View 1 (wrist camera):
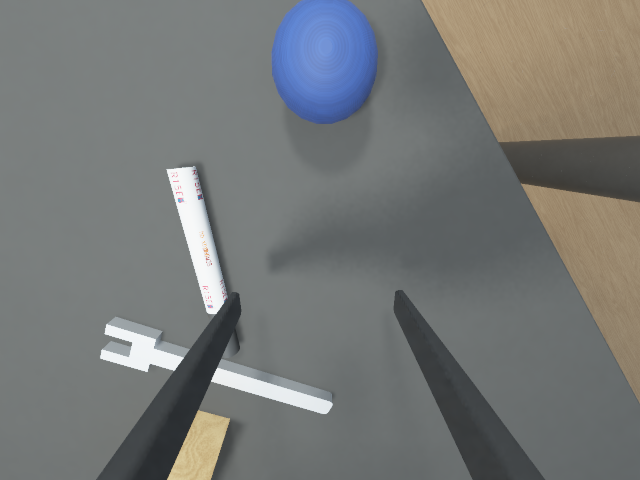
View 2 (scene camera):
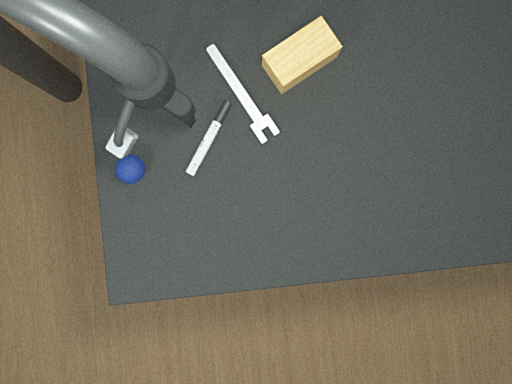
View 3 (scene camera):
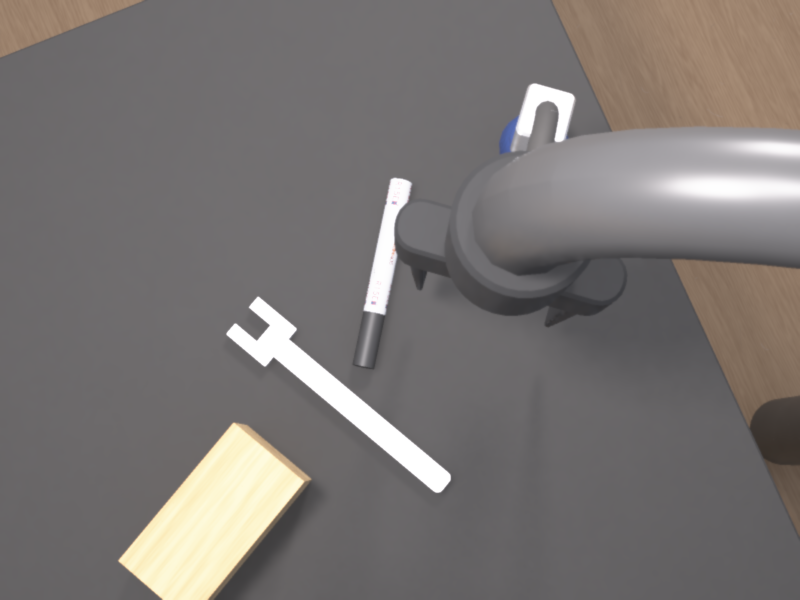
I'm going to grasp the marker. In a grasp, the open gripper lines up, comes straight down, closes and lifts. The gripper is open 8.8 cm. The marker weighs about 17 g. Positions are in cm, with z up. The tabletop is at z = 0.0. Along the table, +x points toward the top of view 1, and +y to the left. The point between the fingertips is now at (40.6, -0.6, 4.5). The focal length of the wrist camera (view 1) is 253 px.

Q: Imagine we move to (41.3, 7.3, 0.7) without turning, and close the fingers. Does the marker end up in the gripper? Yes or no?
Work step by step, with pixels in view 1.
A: Open fingertips: (140, 264) and (266, 263)
Their height above the table: 0.7 cm
Way in: clear.
The fingers overlap it by 0.9 cm from their tips.
Width at the pads: 1.6 cm
Once gripped, the pads press on it head-on.
Weight: about 17 g
Center of mass: (208, 271), 0.5 cm horizontally from the middle of where it's gripped
The pads can hold that.
Answer: Yes
